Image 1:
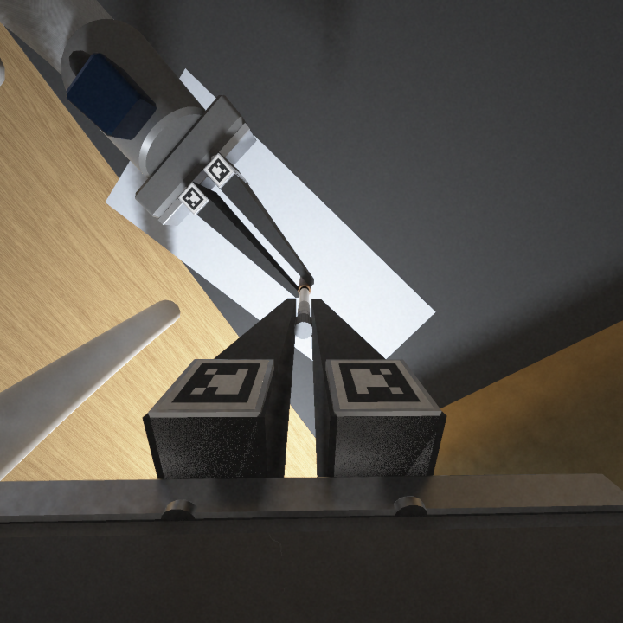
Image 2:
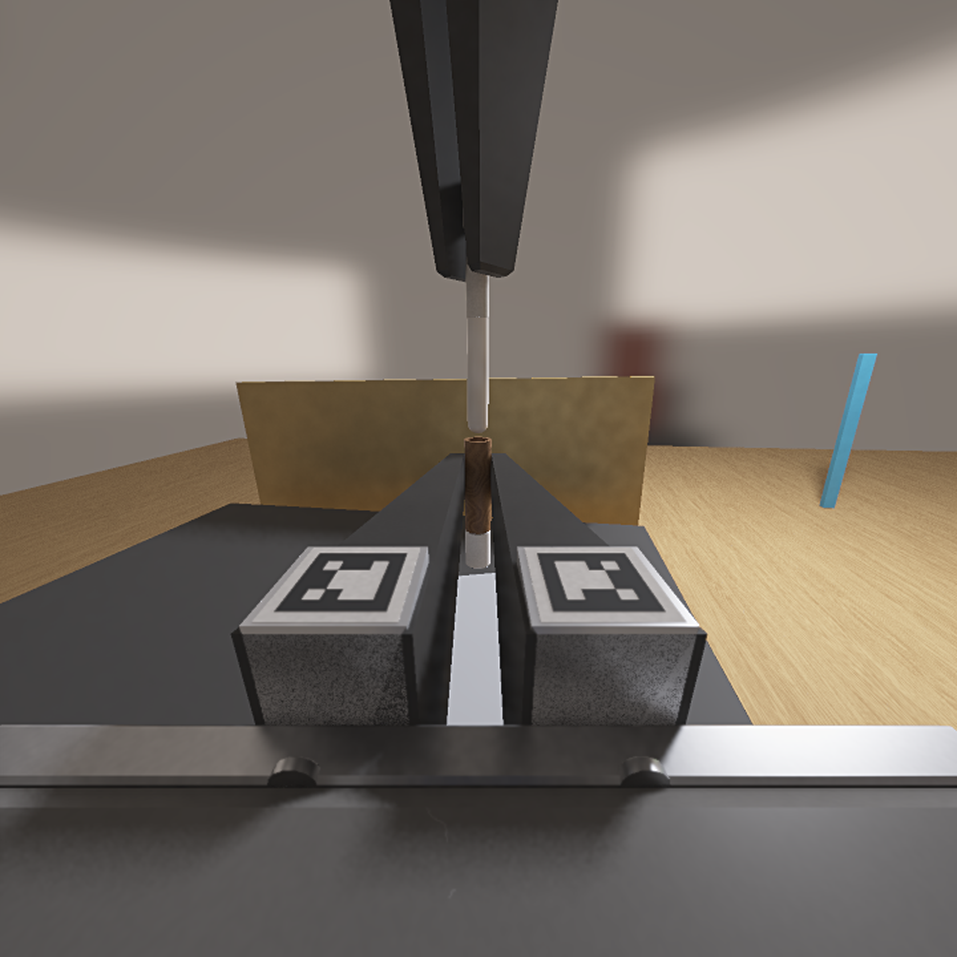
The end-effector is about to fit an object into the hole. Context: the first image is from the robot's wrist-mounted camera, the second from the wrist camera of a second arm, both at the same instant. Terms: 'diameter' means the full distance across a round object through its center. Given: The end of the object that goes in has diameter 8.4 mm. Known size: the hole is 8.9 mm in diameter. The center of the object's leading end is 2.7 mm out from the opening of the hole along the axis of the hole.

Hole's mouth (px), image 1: (304, 291)
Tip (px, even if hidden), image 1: (304, 291)
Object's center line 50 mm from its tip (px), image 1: (303, 309)
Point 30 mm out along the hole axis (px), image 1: (304, 300)
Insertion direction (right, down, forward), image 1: [-0.03, -0.31, 0.95]
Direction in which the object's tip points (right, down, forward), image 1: [-0.03, -0.31, 0.95]
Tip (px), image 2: (477, 433)
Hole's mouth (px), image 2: (477, 439)
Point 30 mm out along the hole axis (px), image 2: (477, 364)
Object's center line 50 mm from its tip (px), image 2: (477, 300)
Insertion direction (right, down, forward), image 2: [0.00, 0.96, 0.29]
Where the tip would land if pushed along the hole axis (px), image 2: (477, 439)
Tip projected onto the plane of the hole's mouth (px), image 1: (304, 291)
